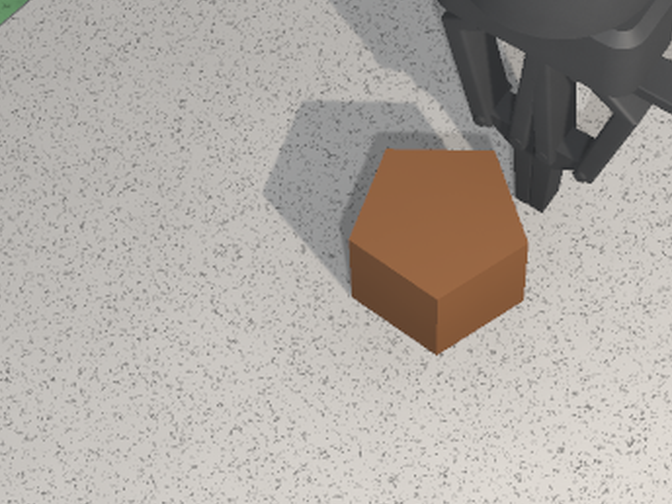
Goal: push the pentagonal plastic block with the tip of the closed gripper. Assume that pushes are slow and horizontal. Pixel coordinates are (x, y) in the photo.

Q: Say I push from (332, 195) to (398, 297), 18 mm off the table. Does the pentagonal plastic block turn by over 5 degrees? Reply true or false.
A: true
